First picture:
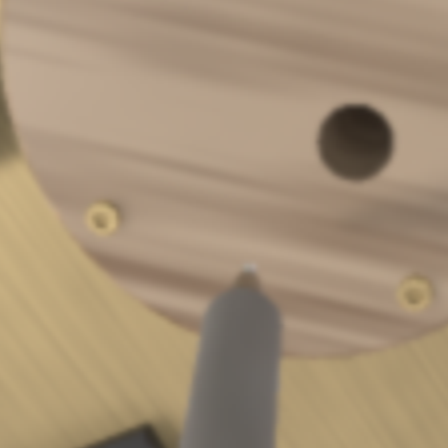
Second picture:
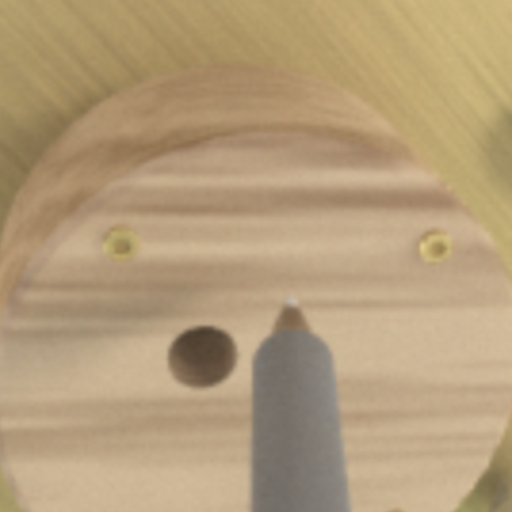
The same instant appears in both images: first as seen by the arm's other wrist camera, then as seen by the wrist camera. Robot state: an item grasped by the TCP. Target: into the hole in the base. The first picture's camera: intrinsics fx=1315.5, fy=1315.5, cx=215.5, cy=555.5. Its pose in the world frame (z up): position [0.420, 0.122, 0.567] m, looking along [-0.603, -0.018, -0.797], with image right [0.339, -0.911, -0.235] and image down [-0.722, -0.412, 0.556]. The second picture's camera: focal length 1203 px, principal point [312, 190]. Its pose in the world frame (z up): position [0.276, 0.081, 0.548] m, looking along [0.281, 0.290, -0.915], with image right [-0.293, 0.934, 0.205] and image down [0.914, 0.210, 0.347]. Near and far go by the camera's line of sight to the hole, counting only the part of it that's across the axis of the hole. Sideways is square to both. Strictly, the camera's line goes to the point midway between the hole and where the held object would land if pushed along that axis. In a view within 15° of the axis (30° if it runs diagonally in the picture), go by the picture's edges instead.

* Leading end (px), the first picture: [249, 266]
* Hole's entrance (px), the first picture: [355, 143]
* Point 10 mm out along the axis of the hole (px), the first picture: [344, 165]
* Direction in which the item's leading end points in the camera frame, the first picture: [0.07, -0.58, 0.81]
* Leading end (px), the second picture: [290, 300]
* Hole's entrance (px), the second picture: [202, 357]
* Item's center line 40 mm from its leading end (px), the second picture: [297, 456]
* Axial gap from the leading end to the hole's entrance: 12.8 mm
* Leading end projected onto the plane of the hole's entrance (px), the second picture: [274, 263]
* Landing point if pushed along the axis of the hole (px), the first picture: [268, 233]
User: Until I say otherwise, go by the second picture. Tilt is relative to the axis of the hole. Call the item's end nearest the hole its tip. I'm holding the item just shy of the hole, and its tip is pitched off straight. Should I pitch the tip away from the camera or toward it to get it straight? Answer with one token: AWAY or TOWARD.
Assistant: TOWARD
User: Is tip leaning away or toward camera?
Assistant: away
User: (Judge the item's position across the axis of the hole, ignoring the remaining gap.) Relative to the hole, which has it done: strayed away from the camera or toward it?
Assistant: toward
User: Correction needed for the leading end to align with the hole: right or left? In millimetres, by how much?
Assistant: Left, 15.0 mm
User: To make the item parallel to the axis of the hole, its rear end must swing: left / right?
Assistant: Right
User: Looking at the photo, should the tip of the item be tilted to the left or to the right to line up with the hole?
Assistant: To the left.
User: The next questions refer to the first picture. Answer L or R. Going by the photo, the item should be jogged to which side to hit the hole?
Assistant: R
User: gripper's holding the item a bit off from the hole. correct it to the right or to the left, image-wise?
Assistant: to the right
